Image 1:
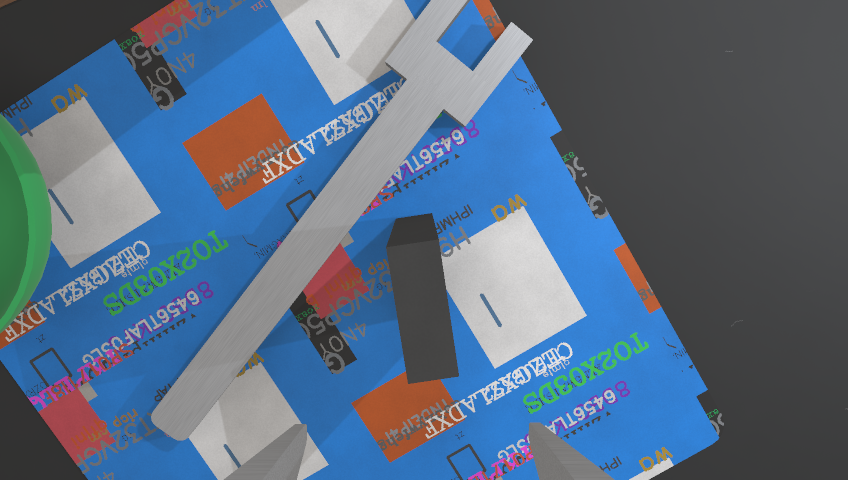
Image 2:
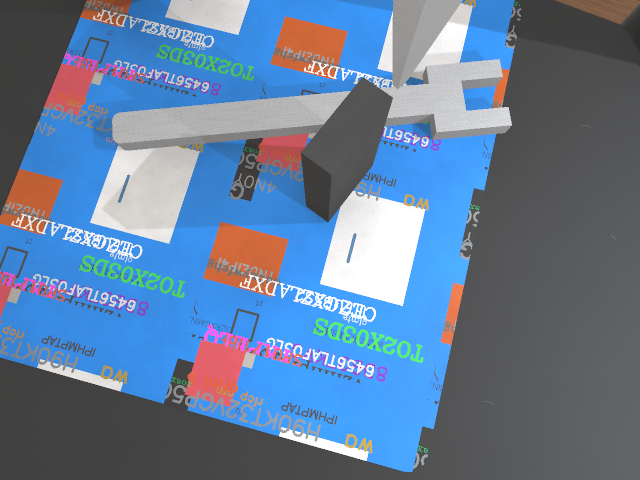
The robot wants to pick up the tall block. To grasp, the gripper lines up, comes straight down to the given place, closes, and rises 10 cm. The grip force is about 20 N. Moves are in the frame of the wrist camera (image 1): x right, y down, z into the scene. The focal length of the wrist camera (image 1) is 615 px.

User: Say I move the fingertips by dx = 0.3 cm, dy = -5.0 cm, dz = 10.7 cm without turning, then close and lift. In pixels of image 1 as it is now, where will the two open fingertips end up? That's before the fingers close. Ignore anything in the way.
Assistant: (363, 228) and (492, 228)

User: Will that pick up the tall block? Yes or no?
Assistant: Yes

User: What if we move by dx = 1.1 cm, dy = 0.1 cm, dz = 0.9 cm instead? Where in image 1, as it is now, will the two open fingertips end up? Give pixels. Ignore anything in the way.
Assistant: (356, 423) and (565, 422)

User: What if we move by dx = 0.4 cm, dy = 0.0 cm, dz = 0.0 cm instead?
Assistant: (325, 431) and (547, 430)

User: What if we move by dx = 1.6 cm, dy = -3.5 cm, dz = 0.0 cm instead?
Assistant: (373, 285) and (594, 284)

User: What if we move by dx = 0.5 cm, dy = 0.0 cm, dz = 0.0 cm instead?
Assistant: (327, 431) and (549, 430)

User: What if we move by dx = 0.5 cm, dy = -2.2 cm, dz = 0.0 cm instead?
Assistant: (327, 340) and (549, 339)

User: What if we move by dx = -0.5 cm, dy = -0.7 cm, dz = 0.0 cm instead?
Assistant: (285, 400) and (507, 399)

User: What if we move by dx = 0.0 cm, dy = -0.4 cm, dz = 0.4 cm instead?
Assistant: (310, 408) and (525, 407)
